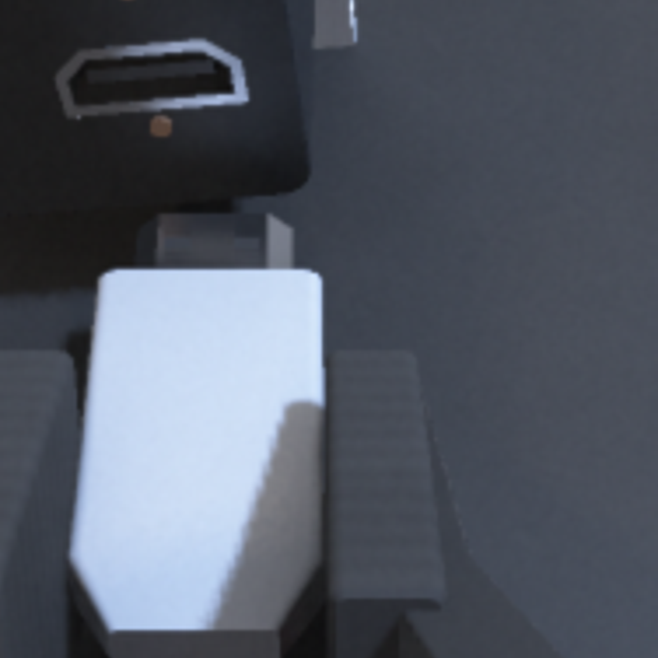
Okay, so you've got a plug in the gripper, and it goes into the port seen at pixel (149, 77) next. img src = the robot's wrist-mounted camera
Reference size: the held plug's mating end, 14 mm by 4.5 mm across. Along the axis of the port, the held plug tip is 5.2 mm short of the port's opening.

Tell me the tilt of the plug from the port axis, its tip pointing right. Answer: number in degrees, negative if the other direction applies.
-1
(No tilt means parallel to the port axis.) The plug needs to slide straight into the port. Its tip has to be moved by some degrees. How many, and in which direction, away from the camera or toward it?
3 degrees, toward the camera.
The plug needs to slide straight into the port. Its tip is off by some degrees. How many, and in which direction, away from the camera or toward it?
3 degrees, away from the camera.
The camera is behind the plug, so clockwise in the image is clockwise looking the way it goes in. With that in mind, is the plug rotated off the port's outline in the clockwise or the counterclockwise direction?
It's rotated off in the clockwise direction.
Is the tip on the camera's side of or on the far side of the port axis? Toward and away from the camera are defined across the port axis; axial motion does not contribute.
far side
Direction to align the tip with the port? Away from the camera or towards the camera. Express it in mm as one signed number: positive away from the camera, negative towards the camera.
-12.1
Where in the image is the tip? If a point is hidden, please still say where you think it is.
x=215, y=231
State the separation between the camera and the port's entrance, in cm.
14.2 cm
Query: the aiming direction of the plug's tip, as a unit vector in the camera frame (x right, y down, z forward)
[-0.01, -0.78, 0.62]
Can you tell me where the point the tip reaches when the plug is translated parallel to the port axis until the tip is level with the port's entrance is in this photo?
x=218, y=191
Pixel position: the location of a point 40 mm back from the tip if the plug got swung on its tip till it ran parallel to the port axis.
x=188, y=597
